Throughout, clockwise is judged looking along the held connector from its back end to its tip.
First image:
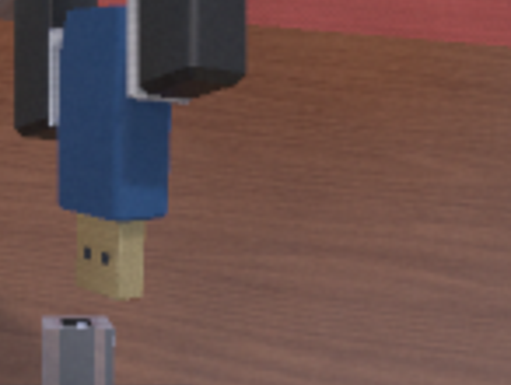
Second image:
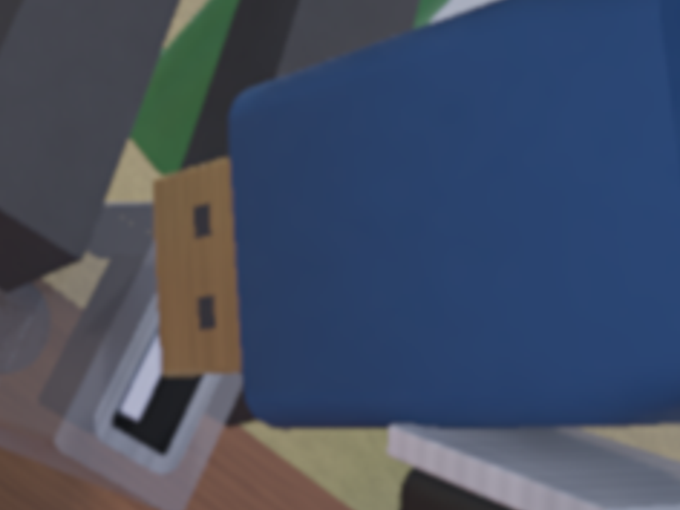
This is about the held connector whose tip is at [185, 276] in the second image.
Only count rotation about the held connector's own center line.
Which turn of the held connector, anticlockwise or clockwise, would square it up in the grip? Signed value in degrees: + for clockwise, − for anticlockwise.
-1
